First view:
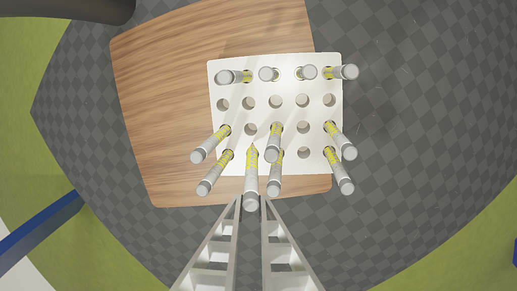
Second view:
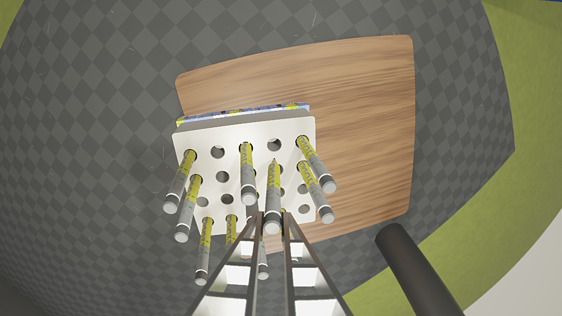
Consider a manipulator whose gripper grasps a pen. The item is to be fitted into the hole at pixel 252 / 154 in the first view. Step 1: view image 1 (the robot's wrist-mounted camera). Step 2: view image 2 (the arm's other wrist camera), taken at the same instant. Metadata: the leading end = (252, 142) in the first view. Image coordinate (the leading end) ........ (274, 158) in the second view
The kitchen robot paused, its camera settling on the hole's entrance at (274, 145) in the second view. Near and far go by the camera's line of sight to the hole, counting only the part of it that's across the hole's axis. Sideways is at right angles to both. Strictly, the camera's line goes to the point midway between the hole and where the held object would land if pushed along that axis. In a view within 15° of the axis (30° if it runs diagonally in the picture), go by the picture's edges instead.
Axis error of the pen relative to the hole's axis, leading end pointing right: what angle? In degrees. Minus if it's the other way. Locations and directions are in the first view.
-9
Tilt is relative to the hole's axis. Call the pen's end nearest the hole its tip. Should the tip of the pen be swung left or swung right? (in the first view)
It should be swung right.
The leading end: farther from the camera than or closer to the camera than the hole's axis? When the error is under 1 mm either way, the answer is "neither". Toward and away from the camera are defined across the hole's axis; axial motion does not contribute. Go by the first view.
Closer
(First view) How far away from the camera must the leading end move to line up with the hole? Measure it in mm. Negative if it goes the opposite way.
11
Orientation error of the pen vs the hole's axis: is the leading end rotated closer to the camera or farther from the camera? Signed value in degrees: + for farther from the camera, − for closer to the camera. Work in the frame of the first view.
-1
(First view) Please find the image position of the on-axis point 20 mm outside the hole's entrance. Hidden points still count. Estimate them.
(249, 161)
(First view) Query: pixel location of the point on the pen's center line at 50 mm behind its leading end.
(251, 166)
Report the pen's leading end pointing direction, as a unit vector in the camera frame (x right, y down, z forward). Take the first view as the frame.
[-0.01, -0.36, 0.93]
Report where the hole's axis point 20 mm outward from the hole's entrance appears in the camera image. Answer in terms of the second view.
(277, 154)
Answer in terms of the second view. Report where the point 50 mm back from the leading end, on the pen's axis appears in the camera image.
(273, 184)
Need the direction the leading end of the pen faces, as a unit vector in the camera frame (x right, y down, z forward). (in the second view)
[-0.01, -0.36, 0.93]
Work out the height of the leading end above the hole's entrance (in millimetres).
1 mm
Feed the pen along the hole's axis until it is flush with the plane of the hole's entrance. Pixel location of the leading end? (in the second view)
(274, 157)
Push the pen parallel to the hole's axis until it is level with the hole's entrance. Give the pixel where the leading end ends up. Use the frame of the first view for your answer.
(252, 142)
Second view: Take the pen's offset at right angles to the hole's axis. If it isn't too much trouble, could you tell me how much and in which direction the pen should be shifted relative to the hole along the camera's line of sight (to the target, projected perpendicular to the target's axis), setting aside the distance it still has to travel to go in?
12 mm toward the camera
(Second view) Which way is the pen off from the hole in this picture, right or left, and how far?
Left, 3 mm
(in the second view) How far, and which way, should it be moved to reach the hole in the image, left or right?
3 mm right
